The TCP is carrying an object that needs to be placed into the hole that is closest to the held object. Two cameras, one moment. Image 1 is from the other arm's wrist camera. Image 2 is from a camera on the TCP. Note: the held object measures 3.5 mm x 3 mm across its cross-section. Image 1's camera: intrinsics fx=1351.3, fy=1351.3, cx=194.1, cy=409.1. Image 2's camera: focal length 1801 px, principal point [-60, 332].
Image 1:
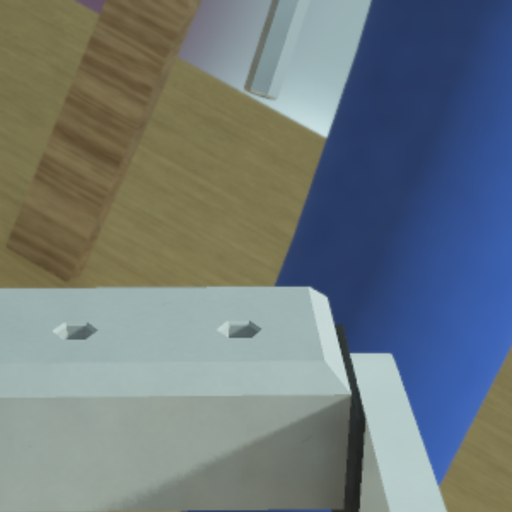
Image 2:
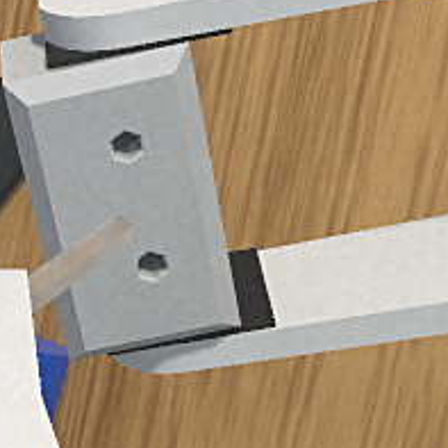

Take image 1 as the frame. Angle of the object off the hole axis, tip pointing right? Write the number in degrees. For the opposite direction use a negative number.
-17
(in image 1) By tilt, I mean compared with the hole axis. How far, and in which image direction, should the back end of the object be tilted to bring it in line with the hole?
17° to the left
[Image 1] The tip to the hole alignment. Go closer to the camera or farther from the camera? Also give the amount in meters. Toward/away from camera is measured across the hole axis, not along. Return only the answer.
0.0026 m closer
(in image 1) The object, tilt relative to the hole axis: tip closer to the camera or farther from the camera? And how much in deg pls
21 deg closer
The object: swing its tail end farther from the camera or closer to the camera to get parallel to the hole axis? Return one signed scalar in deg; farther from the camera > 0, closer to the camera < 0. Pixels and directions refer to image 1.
-21
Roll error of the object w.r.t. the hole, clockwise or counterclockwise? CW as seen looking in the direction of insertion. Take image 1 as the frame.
Clockwise
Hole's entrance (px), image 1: [239, 329]
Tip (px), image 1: [259, 95]
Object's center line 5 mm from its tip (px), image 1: [276, 44]
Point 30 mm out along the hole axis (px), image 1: [244, 38]
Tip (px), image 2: [120, 230]
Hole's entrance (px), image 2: [127, 147]
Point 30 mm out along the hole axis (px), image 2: [151, 265]
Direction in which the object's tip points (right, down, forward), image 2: [0.38, -0.26, 0.89]
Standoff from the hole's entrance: 0.0238 m
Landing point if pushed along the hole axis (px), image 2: [103, 139]
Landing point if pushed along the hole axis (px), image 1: [254, 318]
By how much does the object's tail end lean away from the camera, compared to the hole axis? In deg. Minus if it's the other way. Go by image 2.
-19
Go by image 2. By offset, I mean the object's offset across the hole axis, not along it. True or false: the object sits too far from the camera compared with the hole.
False
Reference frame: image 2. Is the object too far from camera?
No
